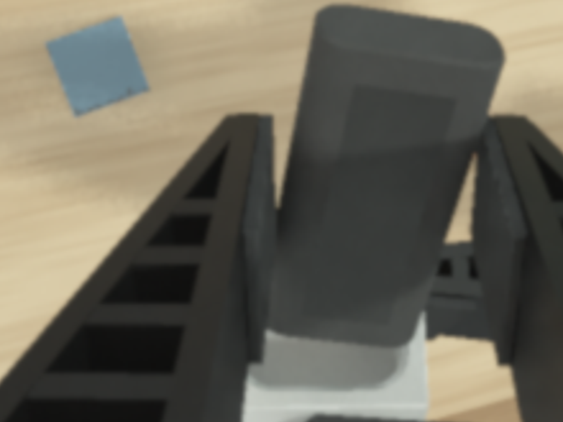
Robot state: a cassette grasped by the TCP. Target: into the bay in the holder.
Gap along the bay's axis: 9.8 mm

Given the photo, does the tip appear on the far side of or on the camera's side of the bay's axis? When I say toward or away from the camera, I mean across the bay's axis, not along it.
Far side
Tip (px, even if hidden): [336, 318]
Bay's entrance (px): [322, 345]
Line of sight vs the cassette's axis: 46.8°

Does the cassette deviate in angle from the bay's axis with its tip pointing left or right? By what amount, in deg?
10.9° left

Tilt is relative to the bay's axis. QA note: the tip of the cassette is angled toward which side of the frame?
Left
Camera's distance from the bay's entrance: 16.2 cm

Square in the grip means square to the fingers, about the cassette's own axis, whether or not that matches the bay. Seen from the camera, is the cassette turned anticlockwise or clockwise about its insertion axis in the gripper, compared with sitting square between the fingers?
Anticlockwise

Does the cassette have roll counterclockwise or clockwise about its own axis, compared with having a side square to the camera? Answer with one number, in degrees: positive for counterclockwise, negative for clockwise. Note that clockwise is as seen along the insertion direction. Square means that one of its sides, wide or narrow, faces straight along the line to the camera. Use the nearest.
12.5

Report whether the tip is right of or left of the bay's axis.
Right

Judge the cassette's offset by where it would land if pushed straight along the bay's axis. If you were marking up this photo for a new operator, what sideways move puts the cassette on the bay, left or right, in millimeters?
Left, 2.2 mm
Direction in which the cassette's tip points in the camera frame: [-0.18, 0.79, 0.59]
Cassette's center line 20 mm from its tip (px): [364, 213]
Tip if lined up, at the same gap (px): [321, 324]

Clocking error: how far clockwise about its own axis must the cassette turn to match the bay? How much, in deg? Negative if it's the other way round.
-1.4

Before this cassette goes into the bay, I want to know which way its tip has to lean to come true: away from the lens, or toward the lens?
Away from the lens

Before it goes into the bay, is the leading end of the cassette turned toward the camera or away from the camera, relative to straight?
toward

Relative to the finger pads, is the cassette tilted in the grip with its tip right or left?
Left
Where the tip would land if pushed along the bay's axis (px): [336, 339]
